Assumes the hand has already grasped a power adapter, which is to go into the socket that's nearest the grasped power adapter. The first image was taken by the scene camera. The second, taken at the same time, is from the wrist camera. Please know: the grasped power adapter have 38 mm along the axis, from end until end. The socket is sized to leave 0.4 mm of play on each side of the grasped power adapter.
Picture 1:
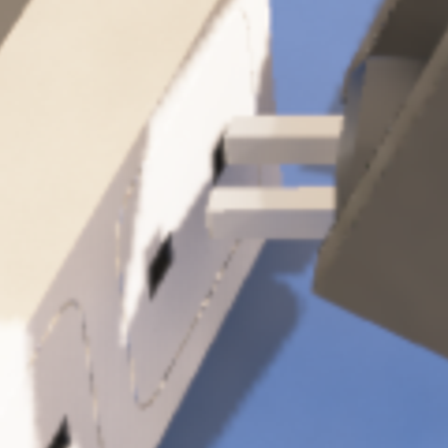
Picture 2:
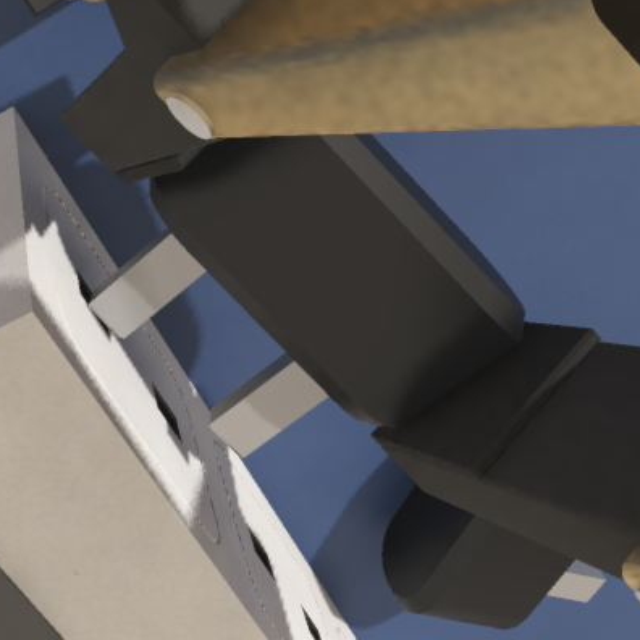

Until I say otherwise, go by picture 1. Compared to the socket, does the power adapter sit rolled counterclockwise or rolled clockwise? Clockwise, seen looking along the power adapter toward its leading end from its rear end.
Clockwise

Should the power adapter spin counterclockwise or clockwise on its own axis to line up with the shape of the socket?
Counterclockwise

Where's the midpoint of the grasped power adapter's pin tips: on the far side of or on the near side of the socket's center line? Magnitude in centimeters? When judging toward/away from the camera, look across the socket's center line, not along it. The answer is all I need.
Near side, 0.44 cm

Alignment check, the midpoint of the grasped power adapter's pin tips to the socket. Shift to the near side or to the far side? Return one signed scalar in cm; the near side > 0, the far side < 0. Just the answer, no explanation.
-0.44

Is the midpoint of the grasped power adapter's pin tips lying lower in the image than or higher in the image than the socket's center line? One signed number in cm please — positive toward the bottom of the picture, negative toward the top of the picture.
-0.45

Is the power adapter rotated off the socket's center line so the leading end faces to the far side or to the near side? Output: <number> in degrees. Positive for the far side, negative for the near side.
-11

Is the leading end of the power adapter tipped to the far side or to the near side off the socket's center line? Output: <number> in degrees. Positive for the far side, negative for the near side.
-11

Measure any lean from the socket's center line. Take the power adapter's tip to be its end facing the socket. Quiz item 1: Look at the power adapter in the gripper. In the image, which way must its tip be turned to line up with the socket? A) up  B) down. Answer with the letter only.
A

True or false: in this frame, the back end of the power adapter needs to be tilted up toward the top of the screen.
False

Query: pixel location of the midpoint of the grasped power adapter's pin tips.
(218, 176)

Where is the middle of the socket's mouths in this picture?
(192, 207)

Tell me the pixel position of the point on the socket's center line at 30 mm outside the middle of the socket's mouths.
(415, 254)

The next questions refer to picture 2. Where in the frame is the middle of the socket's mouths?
(131, 359)

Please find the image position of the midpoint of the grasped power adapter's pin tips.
(165, 377)

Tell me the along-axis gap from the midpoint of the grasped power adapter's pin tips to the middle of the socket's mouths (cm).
0.40 cm

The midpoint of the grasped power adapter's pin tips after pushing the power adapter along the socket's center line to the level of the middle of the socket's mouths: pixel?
(137, 389)

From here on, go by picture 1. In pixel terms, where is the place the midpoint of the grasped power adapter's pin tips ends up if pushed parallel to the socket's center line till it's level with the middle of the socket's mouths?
(188, 170)
